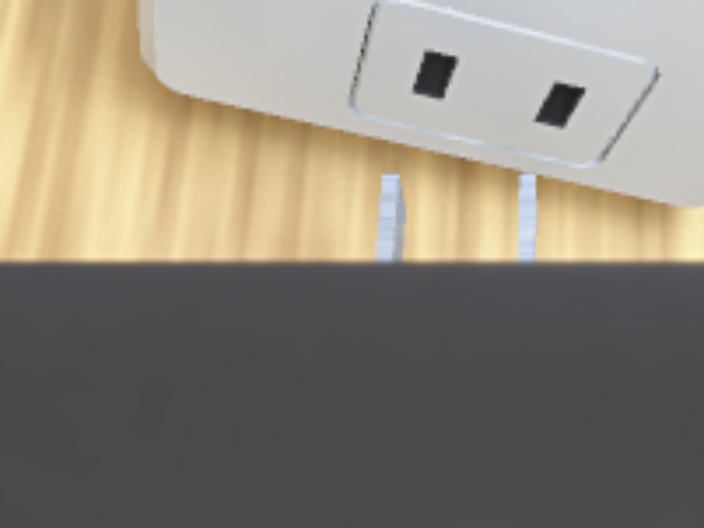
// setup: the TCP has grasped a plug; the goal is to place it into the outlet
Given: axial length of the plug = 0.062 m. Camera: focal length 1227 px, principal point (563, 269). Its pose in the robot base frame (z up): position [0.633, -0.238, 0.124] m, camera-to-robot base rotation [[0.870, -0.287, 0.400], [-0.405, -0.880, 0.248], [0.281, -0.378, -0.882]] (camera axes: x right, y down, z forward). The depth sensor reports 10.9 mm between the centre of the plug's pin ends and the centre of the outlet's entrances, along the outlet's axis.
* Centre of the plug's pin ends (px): (461, 188)
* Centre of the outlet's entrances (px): (497, 90)
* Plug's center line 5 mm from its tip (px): (459, 234)
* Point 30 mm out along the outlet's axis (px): (457, 377)
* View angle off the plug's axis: 58.7°
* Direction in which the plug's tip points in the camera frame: [0.00, -0.89, 0.46]
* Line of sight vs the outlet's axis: 57.5°
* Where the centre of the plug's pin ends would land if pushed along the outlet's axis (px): (476, 92)
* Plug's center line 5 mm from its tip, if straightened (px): (454, 235)
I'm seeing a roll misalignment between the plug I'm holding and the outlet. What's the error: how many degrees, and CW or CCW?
16.5° CCW
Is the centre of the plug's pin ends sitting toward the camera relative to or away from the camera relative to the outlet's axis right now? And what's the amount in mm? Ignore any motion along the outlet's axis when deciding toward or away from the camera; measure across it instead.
Away, 0.9 mm
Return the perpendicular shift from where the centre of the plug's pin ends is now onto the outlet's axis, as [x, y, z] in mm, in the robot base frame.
[1.7, -1.0, 1.2]
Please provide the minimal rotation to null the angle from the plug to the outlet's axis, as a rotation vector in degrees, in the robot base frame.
[4, -2, -4]
